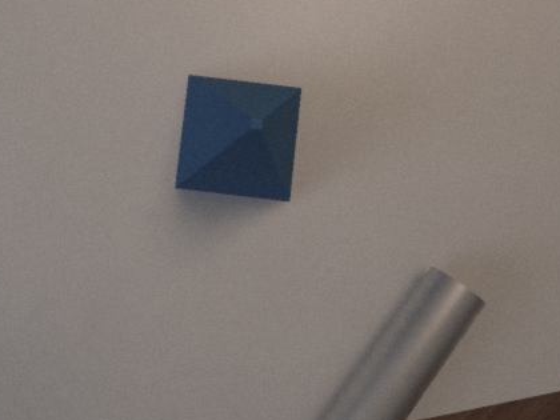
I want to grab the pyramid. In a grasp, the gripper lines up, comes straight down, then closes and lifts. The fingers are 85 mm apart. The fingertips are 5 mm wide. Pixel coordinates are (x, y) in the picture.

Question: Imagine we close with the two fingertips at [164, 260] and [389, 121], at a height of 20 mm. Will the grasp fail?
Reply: Yes.
